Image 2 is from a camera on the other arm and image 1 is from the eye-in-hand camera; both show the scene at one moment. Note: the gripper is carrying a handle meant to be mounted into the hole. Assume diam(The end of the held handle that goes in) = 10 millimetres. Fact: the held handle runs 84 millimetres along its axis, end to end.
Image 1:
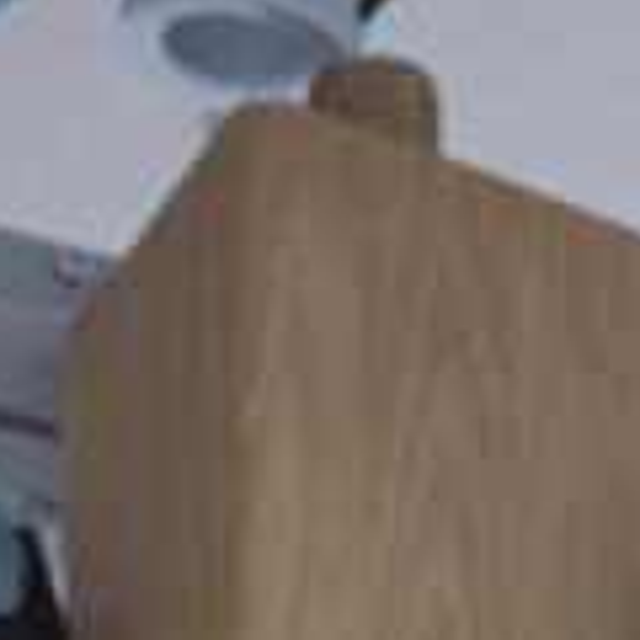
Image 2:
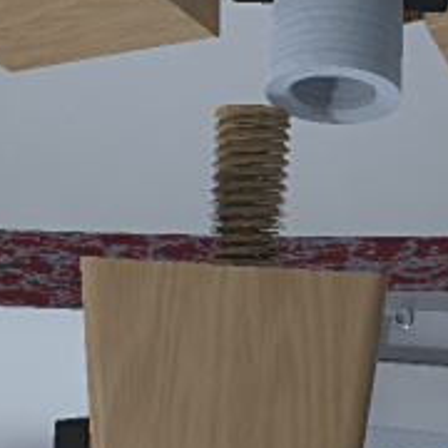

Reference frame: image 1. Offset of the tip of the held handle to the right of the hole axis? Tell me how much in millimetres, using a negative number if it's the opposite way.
10.3
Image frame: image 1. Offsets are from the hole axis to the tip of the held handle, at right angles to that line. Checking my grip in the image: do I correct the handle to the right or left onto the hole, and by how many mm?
Left, 10.3 mm
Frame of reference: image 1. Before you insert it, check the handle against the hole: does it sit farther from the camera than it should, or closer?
Farther
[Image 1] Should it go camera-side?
Yes.
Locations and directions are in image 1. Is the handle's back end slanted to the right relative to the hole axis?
Yes
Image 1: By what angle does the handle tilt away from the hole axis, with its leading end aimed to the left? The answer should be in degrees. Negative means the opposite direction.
4
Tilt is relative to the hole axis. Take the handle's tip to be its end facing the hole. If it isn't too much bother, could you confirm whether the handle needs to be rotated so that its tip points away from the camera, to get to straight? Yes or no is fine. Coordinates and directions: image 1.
No
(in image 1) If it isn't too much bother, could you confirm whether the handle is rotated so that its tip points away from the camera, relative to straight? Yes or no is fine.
Yes
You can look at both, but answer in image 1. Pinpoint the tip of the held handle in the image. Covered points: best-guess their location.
(373, 94)
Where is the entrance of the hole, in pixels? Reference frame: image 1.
(232, 55)
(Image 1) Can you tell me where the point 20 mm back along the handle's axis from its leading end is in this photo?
(370, 316)
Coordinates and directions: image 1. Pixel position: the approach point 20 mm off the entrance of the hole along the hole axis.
(195, 303)
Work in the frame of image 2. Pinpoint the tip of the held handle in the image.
(253, 111)
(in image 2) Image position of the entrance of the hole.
(333, 97)
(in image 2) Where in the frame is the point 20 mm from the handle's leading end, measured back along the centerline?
(244, 270)
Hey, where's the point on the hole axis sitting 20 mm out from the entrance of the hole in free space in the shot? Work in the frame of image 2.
(323, 255)
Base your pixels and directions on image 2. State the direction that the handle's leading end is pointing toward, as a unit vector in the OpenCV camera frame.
[0.05, -0.98, 0.16]
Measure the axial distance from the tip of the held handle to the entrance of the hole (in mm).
1.2
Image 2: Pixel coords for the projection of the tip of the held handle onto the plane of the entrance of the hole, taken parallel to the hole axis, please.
(254, 102)
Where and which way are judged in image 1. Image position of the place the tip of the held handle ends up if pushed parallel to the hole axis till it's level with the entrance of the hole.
(375, 81)
